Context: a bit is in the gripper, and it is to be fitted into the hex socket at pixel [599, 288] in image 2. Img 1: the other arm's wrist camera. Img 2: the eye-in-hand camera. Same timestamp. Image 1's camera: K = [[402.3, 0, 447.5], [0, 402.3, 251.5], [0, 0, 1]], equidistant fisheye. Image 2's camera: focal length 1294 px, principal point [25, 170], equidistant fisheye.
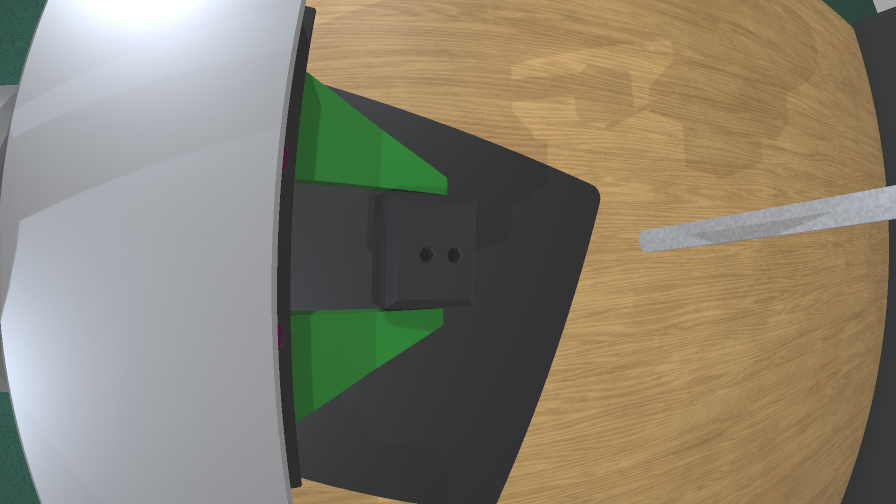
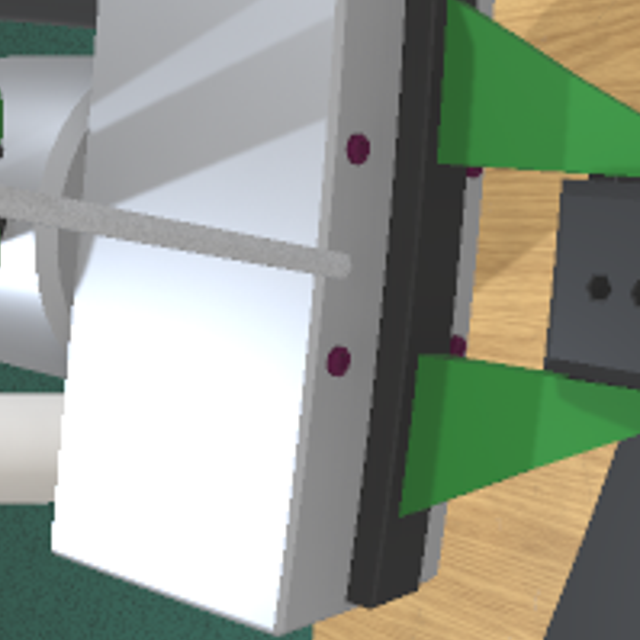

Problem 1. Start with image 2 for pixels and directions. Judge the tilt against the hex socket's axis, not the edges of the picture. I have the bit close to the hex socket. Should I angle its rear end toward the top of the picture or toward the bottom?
Bottom
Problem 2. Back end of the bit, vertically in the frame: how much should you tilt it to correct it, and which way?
6°, down
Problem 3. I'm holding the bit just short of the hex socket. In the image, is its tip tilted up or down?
Down
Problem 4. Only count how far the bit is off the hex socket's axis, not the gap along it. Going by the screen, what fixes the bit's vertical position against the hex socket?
Bring it lower
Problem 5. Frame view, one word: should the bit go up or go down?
down
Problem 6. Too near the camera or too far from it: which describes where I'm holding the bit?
Too near the camera.
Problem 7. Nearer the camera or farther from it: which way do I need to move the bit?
Farther from it.
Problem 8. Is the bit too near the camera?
Yes
